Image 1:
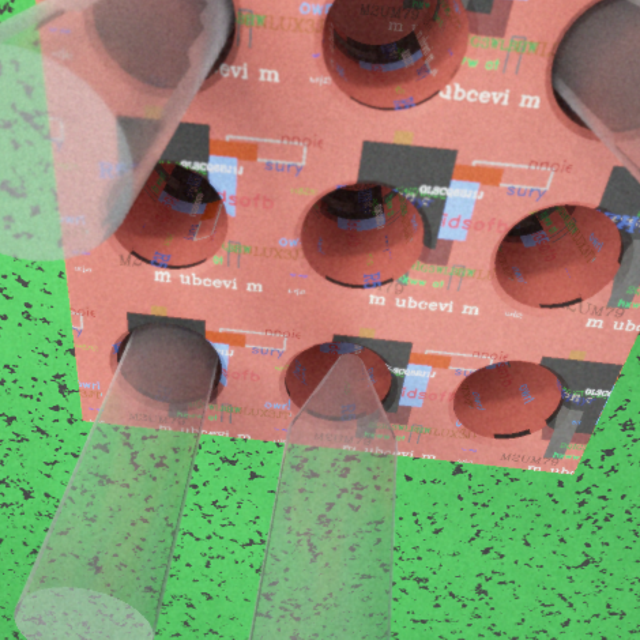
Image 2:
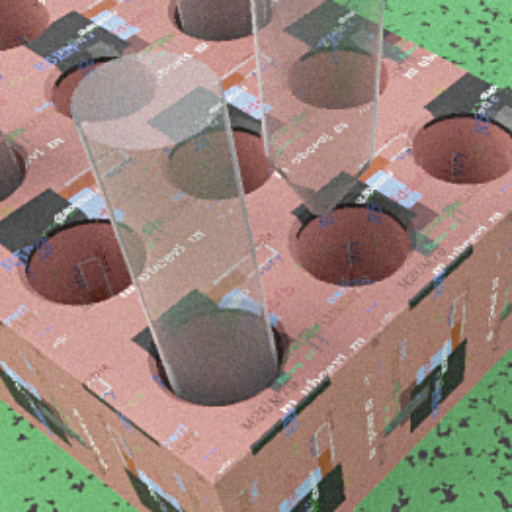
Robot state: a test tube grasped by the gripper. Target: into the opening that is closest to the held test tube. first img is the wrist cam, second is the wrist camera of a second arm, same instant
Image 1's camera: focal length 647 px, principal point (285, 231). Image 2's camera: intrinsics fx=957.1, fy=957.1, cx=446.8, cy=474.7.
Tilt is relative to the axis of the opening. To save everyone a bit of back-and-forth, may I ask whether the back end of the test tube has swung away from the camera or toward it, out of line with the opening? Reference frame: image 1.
Away
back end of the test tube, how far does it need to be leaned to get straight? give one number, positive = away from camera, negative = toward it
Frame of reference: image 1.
-9.7°
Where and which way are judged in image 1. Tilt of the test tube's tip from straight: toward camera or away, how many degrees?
Toward, 9.7°
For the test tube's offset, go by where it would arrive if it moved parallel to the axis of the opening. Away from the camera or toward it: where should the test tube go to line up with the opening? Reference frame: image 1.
Away from it
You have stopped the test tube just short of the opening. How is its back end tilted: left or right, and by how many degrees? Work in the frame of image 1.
Left, 6.1°
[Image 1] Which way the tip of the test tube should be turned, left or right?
It should be turned to the left.
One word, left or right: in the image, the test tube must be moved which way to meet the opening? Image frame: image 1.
left
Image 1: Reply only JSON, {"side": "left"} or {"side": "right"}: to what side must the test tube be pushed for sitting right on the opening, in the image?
{"side": "left"}
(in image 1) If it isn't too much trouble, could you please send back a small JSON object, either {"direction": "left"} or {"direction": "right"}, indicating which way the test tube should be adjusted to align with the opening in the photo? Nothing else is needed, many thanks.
{"direction": "left"}
